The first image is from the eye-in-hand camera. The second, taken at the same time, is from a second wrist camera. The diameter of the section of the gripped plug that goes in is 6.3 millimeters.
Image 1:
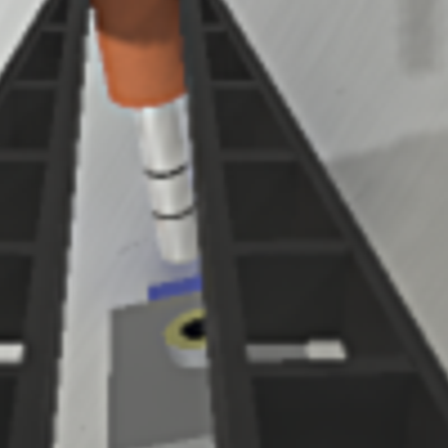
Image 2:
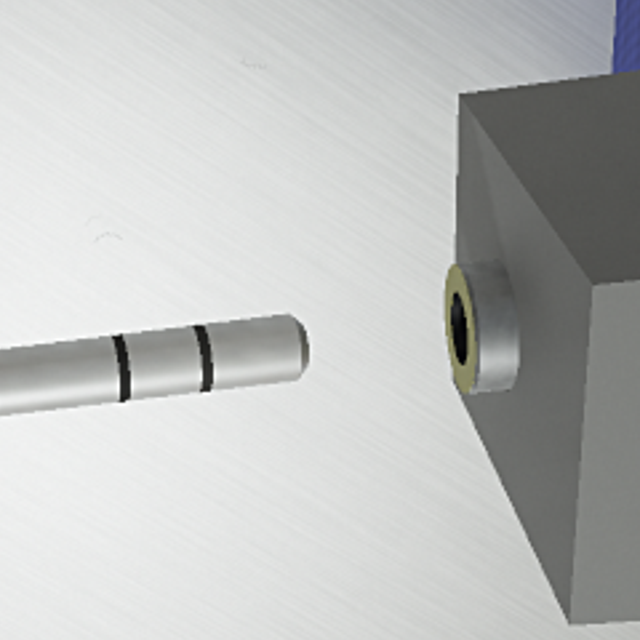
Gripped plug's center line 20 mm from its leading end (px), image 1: [161, 146]
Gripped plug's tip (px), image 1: [182, 255]
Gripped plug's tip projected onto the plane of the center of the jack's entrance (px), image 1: [200, 328]
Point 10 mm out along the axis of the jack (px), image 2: [345, 340]
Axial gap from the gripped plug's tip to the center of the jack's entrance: 14 mm
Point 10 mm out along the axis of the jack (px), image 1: [188, 275]
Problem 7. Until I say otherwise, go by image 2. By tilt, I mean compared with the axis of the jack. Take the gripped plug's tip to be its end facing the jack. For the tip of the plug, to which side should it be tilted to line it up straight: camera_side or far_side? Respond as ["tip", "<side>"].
["tip", "camera_side"]
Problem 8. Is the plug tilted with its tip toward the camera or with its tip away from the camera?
It's tilted 8° with its tip away from the camera.
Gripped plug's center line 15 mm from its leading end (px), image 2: [140, 365]
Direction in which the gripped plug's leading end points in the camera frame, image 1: [0.17, 0.92, 0.36]
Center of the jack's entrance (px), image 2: [459, 328]
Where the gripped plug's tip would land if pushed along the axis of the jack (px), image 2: [459, 329]
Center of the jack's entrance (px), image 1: [201, 328]
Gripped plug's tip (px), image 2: [302, 346]
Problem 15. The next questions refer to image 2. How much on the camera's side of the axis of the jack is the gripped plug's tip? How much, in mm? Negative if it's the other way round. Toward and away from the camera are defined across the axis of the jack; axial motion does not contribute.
0
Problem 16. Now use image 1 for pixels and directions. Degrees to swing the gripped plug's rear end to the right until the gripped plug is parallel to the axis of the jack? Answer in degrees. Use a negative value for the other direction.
-2
